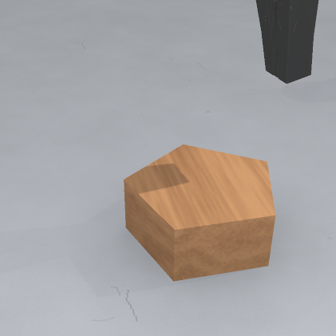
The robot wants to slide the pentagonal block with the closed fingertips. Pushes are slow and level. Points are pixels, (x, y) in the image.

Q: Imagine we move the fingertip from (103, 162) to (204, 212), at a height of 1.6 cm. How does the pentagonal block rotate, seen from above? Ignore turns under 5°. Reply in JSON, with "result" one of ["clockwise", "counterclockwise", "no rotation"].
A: {"result": "counterclockwise"}
